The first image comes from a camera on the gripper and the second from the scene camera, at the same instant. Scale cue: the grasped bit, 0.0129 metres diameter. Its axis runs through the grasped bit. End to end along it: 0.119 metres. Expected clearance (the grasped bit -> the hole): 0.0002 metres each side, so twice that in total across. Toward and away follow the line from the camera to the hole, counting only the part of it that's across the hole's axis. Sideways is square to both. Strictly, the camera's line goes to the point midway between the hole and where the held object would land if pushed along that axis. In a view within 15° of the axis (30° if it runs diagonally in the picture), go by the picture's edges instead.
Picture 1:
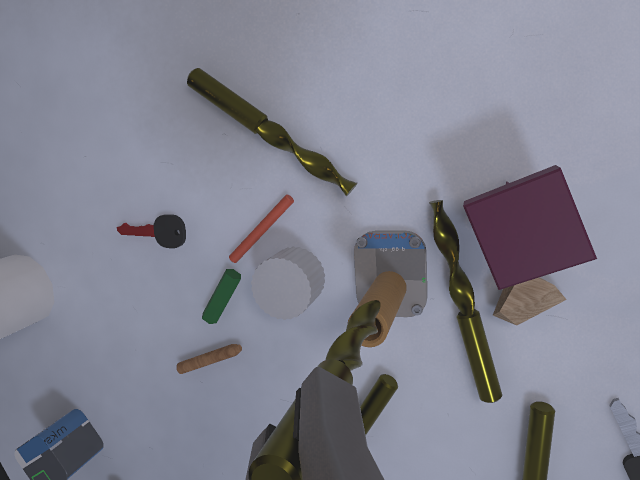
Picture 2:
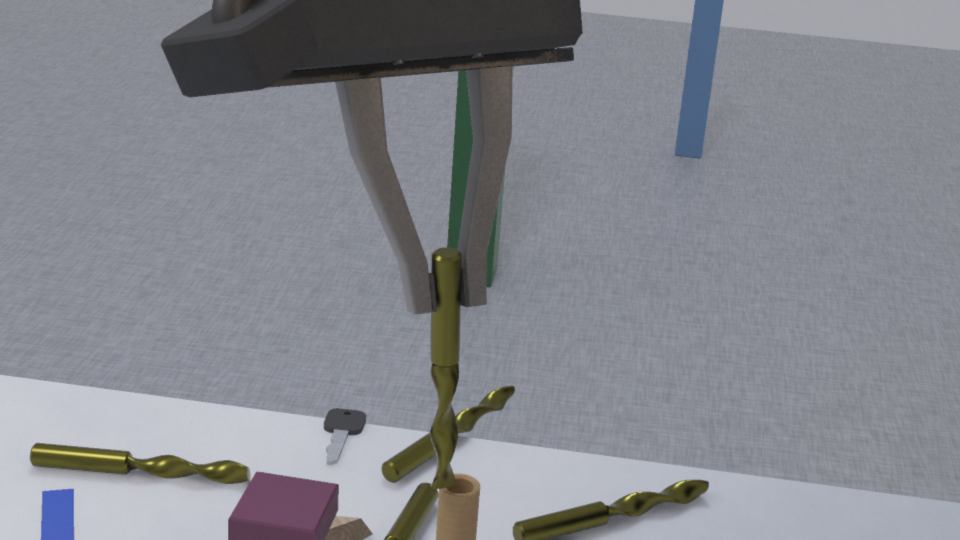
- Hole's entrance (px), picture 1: (367, 328)
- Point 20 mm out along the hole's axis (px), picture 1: (357, 346)
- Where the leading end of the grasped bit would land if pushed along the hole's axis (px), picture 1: (373, 308)
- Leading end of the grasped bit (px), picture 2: (443, 484)

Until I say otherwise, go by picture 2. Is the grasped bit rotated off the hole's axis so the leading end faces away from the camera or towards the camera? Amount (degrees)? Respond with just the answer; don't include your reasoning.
1° away
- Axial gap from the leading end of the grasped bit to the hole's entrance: 3.8 mm

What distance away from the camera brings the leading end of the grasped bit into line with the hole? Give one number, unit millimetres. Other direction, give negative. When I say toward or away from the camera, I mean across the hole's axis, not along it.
+6.9
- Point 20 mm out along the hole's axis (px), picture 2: (462, 447)
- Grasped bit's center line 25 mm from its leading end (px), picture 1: (360, 331)

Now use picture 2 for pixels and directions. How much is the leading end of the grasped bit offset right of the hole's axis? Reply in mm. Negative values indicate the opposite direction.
-7.8

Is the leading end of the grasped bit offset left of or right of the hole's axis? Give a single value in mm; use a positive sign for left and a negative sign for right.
+7.8
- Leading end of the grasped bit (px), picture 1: (371, 311)
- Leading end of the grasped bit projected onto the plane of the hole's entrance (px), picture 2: (442, 491)
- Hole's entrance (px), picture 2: (459, 484)
